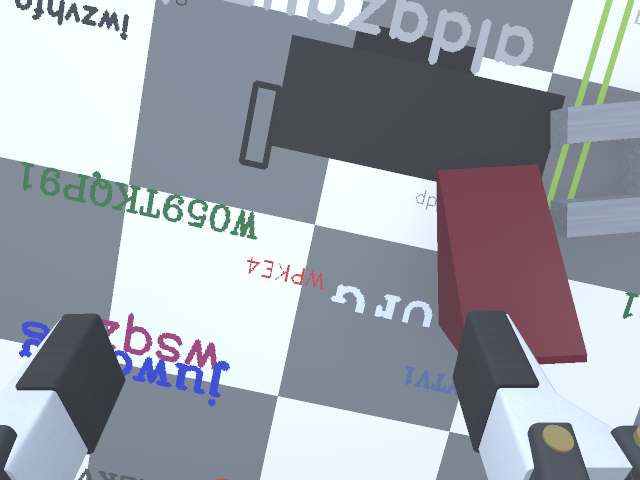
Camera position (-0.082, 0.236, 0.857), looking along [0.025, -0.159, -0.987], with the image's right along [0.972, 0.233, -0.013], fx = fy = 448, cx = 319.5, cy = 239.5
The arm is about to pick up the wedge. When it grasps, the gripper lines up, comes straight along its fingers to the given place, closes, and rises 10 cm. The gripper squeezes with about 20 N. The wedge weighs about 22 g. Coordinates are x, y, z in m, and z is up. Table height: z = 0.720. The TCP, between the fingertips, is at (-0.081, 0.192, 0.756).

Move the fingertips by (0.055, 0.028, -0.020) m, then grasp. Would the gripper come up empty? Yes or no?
No
